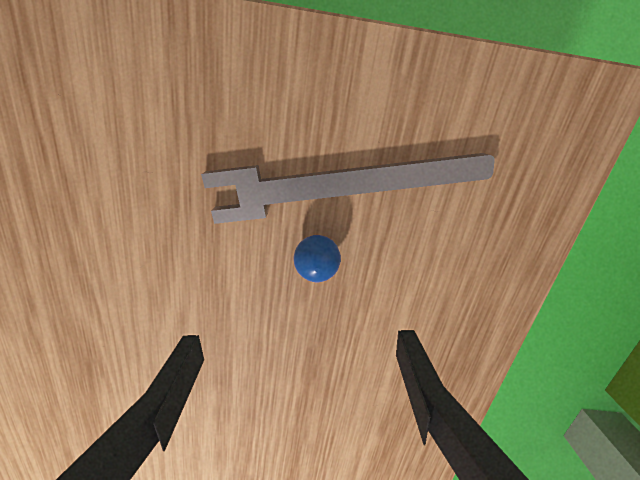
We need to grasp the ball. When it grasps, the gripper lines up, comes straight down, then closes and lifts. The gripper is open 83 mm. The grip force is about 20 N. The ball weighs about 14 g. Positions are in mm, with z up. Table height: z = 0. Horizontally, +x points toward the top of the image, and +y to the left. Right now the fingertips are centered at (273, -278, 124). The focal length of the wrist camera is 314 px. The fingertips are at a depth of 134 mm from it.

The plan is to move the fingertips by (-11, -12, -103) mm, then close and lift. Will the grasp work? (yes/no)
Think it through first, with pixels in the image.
Open fingertips: (267, 258) and (379, 256)
Their height above the table: 21 mm
Way in: clear.
The fingers overlap it by 14 mm from their tips.
Width at the pads: 33 mm
Once gripped, the pads press on it about 10° from head-on.
Weight: about 14 g
Center of mass: (317, 258), 3 mm horizontally from the middle of where it's gripped
The pads can hold that.
Answer: yes

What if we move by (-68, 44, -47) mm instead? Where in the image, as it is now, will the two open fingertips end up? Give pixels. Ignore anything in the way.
(174, 377) and (302, 374)

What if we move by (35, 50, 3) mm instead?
(50, 281) and (273, 276)

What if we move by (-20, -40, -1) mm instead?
(297, 378) and (479, 374)

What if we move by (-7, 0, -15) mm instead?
(214, 336) and (388, 332)

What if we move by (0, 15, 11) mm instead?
(153, 368) and (364, 363)

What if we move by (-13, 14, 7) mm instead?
(167, 382) and (363, 377)

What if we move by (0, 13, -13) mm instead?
(184, 327) and (363, 323)

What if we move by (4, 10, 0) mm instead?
(177, 340) and (374, 335)
